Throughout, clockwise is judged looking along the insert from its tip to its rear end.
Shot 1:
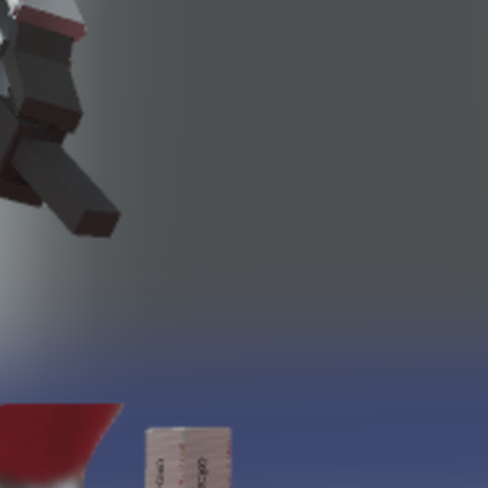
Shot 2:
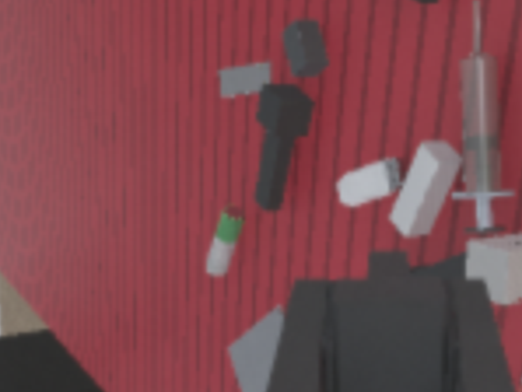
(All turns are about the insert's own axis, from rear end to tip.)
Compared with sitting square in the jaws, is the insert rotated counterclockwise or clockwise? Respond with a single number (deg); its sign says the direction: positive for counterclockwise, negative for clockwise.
0

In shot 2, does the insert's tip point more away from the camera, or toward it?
Away
